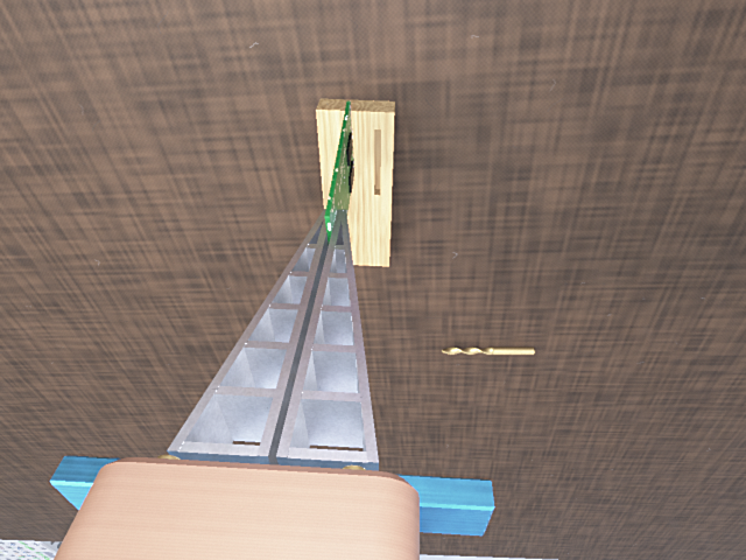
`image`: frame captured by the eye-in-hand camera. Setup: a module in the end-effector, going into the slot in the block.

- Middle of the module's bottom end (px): (351, 136)
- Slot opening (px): (377, 163)
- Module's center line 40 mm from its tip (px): (340, 197)
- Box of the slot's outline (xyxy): [374, 129, 381, 195]
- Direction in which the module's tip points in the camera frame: [0.05, -0.77, 0.64]
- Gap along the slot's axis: 14.2 mm
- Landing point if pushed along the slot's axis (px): (354, 122)
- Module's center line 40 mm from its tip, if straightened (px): (339, 183)

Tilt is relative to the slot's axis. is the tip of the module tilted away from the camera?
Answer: no

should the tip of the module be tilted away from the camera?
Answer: yes

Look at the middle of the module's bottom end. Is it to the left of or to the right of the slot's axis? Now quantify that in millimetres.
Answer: Left, 14.4 mm

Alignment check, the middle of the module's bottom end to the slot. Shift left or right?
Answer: Right

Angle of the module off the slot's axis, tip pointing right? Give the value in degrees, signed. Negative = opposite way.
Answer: -2

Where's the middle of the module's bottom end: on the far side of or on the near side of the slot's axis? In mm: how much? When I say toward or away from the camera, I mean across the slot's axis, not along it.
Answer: Near side, 18.5 mm

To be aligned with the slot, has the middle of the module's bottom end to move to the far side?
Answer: Yes
